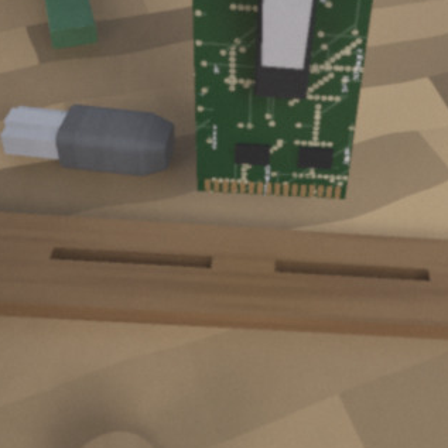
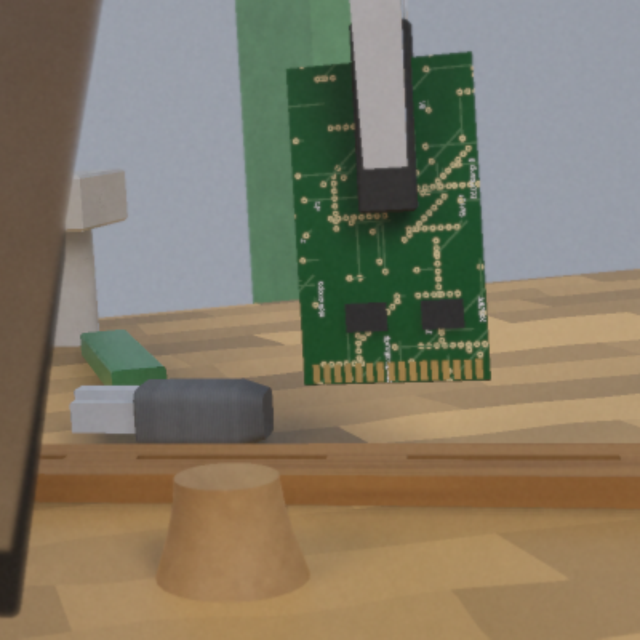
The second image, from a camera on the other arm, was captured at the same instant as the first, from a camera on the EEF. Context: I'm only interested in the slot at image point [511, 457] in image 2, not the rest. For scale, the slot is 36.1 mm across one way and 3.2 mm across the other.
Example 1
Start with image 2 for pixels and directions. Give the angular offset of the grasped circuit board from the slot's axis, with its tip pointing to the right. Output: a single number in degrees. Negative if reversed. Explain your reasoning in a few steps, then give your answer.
Tip at (396, 382)
30 mm back along its center line: (387, 225)
If it were straight, that would be at (388, 225)
The difference has a component of 1.9 px to the left
At about 5.44 px/mm, that's 1.9 / 5.44 = 0.3 mm
Its rear end leans asin(0.3 / 30) = 1° that way, so its tip points to the right
Answer: +1
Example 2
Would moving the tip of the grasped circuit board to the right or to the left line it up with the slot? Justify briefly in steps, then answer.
Tip at (396, 382), slot at (511, 457)
Gap along the axis ≈ 11.5 mm
Pushed straight in, it lands at (399, 441)
Its miss has a component of 111.2 px to the left
Scale that way ≈ 5.63 px/mm
Offset = 111.2 / 5.63 = 19.8 mm
Answer: Right
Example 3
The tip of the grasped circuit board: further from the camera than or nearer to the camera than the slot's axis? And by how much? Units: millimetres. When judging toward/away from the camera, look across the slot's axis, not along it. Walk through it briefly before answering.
Image 2: tip at (396, 382), slot at (511, 457)
Image 1: tip at (271, 193), slot at (352, 270)
Let g be the gap along the axis, d the offset away from image 2's camera, and s the offset to the right in image 2
s ≈ -19.8 mm
In image 2 it looks 14.0 mm out along the axis: 0.97 g + 0.25 d + 0.01 s = 14.0
In image 1 it looks 12.5 mm out along the axis: 0.58 g + 0.79 d + 0.19 s = 12.5
Solving: g = 11.5 mm, d = 12.1 mm
Answer: 12.1 mm further
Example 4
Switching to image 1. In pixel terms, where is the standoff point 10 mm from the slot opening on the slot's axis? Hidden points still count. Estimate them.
(358, 244)
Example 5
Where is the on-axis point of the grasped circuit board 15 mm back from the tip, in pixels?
(274, 143)
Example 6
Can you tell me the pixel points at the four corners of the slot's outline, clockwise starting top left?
(275, 260), (428, 269), (430, 281), (274, 272)
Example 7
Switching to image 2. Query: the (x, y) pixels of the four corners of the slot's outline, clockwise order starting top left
(407, 455), (619, 455), (620, 459), (406, 459)
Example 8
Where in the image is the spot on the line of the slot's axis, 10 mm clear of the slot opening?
(509, 402)
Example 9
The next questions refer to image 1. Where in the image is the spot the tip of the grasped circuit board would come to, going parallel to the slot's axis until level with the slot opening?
(269, 224)
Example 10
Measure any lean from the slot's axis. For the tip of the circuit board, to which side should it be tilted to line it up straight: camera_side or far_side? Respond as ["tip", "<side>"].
["tip", "far_side"]
